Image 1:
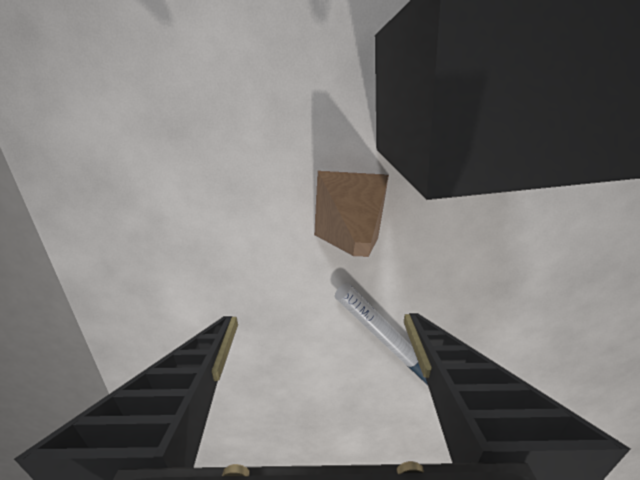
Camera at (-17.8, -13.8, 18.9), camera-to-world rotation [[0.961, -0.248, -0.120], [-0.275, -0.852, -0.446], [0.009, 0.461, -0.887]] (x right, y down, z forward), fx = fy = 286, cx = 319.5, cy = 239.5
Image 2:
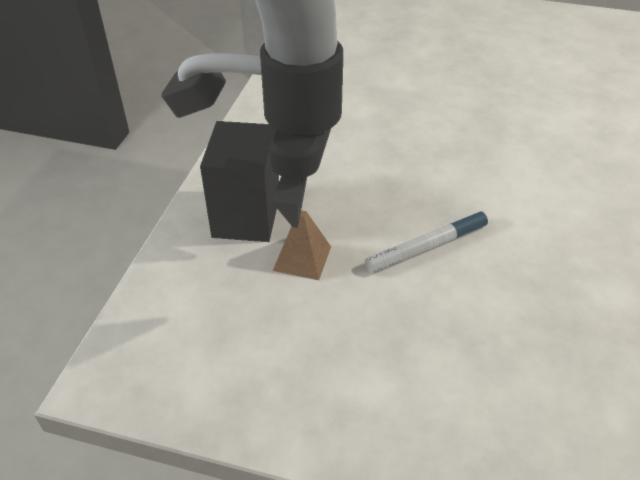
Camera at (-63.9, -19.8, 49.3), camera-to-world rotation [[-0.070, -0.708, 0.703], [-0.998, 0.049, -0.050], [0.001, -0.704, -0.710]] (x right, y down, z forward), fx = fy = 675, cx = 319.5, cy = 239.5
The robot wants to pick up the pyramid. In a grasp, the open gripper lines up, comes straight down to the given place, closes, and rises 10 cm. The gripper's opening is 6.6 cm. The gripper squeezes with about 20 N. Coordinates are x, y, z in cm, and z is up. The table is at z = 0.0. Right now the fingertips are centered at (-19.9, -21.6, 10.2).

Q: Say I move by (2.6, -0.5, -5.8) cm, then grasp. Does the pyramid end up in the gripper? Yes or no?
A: Yes
